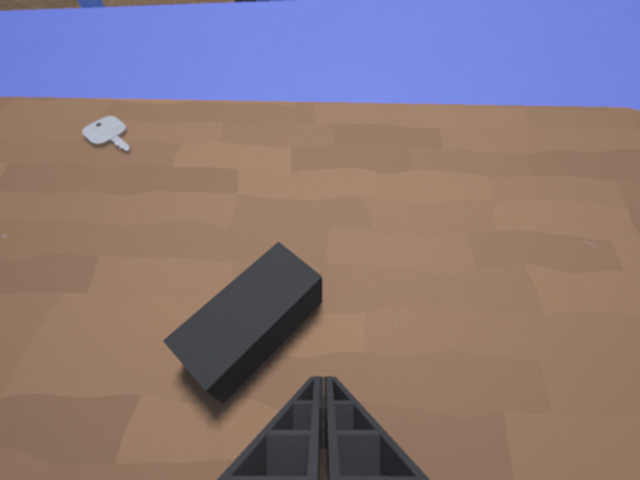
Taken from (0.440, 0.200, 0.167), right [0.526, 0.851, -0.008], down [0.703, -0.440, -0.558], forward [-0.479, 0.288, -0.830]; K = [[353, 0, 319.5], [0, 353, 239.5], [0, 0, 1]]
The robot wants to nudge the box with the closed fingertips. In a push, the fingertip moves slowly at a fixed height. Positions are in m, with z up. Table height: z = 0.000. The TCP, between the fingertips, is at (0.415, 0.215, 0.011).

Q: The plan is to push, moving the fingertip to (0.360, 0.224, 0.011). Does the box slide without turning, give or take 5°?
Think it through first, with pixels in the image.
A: The push goes from (323, 393) to (278, 281).
In the image, it goes mostly up.
The center of mass is at (252, 319).
The push's line passes right of the center of mass.
Pushing up, right of the center of mass, turns it counterclockwise.
Answer: No

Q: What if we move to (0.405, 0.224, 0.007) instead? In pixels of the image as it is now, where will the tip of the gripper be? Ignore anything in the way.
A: (327, 361)

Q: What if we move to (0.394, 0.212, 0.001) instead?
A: (292, 361)

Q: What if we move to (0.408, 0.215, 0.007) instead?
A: (314, 380)
